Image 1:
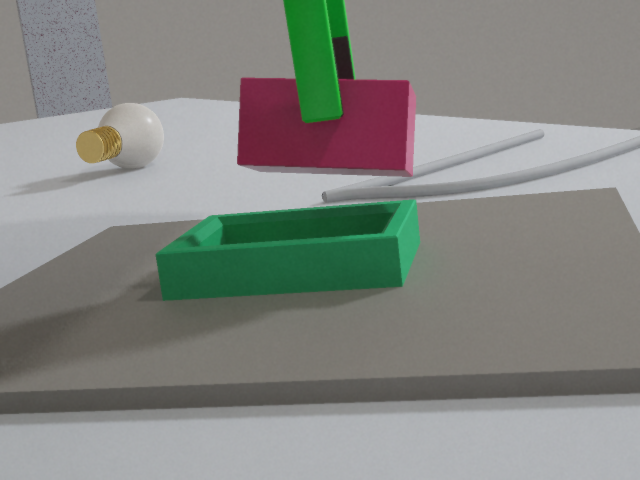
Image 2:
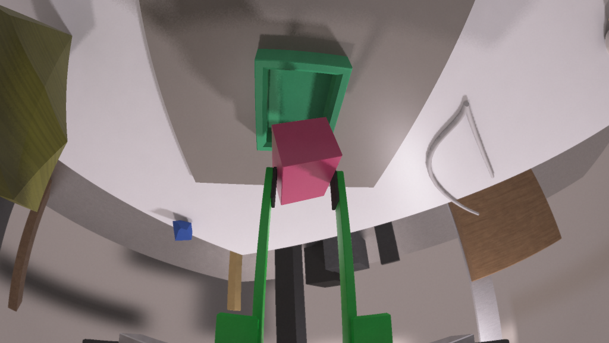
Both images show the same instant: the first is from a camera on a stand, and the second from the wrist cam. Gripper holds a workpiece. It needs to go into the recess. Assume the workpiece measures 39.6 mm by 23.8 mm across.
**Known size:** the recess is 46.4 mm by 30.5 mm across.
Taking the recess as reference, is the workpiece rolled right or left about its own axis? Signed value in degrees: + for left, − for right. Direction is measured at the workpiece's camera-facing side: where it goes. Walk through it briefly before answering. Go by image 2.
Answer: Across its leading end, its midline runs from (271, 151) to (318, 143)
Matched to the recess, that would run from (271, 150) to (318, 143)
So it's rolled about 2° left
Final answer: +2
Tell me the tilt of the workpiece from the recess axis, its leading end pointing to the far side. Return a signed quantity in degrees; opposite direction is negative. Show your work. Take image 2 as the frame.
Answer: If it were straight, the workpiece would be seen about 48° from end-on
It's seen about 57° from end-on
Its back end leans 57 - 48 = 9° to the far side, so its leading end points to the near side
Final answer: -9
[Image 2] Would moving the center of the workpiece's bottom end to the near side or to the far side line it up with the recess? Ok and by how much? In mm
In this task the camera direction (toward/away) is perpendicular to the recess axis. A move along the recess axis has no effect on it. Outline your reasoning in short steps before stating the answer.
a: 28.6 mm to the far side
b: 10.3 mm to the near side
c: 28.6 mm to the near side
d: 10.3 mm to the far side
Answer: Image 2: leading end at (295, 147), recess at (297, 114)
Image 1: leading end at (327, 171), recess at (292, 224)
Let g be the gap along the axis, d the offset away from image 2's camera, and s the offset to the right in image 2
s ≈ -1.5 mm
In image 2 it looks 15.9 mm out along the axis: 0.64 g + 0.77 d + 0.01 s = 15.9
In image 1 it looks 11.7 mm out along the axis: 0.98 g - 0.02 d + 0.2 s = 11.7
Solving: g = 12.5 mm, d = 10.3 mm
Final answer: b
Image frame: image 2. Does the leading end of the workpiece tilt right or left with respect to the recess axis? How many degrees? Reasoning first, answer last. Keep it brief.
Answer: Leading end at (295, 147)
20 mm back along its center line: (307, 183)
If it were straight, that would be at (297, 181)
The difference has a component of 10.1 px right
At about 2.27 px/mm, that's 10.1 / 2.27 = 4.4 mm
Its back end leans asin(4.4 / 20) = 13° that way, so its leading end points left
Final answer: Left, 13 degrees
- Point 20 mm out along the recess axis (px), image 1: (282, 144)
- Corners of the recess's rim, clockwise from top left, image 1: (185, 245), (222, 218), (392, 204), (376, 231)
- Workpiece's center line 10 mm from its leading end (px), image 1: (329, 130)
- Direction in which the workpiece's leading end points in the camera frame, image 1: [-0.04, 1.00, 0.01]
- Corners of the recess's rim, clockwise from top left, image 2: (267, 71), (337, 77), (319, 147), (266, 144)
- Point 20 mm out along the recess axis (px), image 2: (298, 143)
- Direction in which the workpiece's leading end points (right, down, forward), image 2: [-0.27, -0.85, 0.44]
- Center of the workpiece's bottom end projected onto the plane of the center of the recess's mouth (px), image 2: (295, 129)
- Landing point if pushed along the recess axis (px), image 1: (333, 221)
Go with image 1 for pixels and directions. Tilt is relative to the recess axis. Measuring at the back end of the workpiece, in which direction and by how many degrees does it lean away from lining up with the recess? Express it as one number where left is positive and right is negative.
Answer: -9°
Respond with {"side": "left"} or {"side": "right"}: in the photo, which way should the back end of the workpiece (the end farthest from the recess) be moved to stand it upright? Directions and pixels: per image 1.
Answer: {"side": "left"}
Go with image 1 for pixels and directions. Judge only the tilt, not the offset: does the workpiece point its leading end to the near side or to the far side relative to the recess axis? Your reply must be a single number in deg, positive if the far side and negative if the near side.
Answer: -12
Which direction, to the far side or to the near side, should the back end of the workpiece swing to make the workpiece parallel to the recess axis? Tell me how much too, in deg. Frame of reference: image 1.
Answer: Near side, 12 degrees
